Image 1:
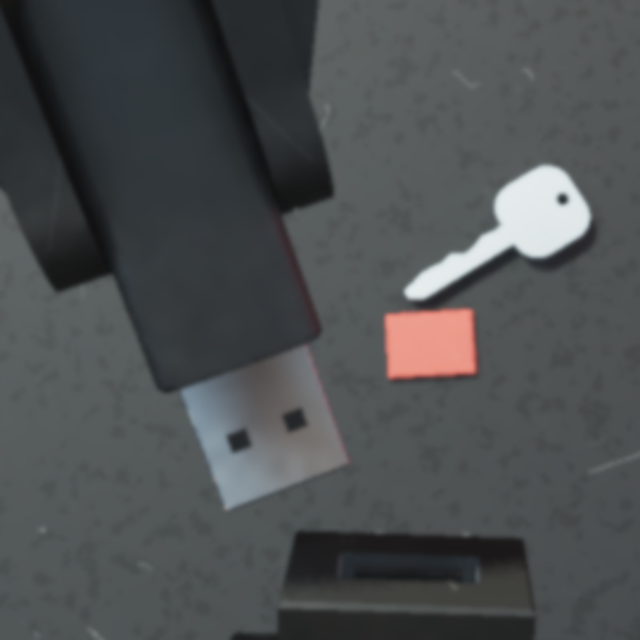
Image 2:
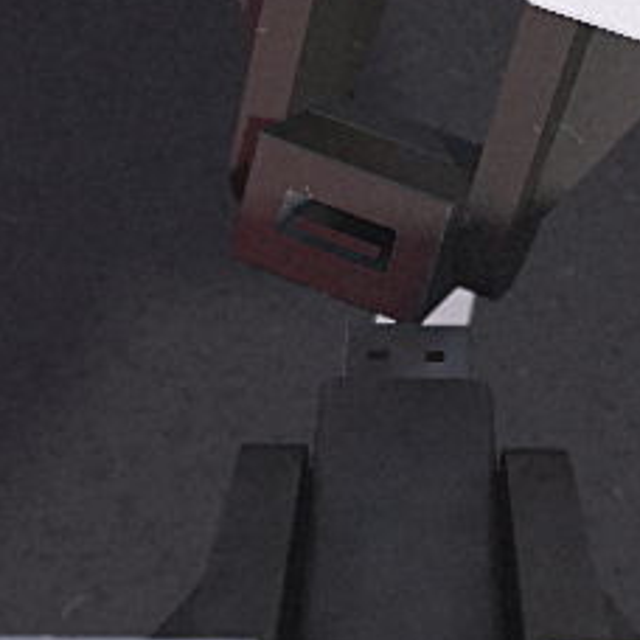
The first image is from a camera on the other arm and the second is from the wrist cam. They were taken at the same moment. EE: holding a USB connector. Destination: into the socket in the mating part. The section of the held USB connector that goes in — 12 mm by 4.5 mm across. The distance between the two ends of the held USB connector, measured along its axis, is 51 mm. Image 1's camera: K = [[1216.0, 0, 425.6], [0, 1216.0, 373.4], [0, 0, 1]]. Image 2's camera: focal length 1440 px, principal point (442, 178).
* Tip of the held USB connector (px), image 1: (287, 484)
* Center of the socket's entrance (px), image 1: (408, 567)
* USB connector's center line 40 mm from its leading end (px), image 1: (130, 61)
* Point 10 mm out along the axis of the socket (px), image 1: (412, 463)
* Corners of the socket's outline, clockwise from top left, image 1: (340, 552), (477, 557), (479, 583), (336, 578)
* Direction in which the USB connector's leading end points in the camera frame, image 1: [0.32, 0.93, 0.15]
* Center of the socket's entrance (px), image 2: (335, 231)
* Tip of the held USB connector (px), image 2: (407, 341)
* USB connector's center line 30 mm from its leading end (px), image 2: (402, 555)
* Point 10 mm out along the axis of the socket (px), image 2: (296, 258)
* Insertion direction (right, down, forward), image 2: [0.30, -0.22, 0.93]
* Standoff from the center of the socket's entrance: 4.9 mm
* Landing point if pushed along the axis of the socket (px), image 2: (422, 325)
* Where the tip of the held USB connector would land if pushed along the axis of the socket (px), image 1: (287, 532)

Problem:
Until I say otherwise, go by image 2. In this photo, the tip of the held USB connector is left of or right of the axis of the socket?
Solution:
Right

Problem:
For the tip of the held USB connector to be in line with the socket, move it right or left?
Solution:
Left

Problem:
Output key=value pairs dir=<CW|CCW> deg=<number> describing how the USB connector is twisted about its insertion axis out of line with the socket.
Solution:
dir=CCW deg=12.4

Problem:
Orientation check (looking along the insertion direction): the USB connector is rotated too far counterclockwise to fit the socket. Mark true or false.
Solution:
True

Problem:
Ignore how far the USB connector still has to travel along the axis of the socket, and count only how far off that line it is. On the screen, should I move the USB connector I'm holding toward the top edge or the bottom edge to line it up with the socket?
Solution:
top

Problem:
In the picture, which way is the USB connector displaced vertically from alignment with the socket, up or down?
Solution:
Down

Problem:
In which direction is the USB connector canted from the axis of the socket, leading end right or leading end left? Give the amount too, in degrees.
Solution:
Left, 17.4 degrees

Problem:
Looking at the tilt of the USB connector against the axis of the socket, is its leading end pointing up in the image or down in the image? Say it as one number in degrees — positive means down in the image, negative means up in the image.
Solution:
-14.6

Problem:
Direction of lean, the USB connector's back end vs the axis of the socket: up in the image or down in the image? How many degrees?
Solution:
Down, 14.6 degrees

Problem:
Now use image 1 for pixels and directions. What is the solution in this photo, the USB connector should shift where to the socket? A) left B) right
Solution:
B

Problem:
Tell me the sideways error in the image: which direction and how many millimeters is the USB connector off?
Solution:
Left, 11.1 mm

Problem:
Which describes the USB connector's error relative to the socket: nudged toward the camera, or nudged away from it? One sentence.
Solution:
It's nudged away from the camera.

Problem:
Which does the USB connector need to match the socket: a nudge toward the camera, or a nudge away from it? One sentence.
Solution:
It needs a nudge toward the camera.

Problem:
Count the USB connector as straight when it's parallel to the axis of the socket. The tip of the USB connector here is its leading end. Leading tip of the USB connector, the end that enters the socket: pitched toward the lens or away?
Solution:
Toward the lens

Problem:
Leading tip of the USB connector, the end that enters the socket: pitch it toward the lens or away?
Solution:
Away
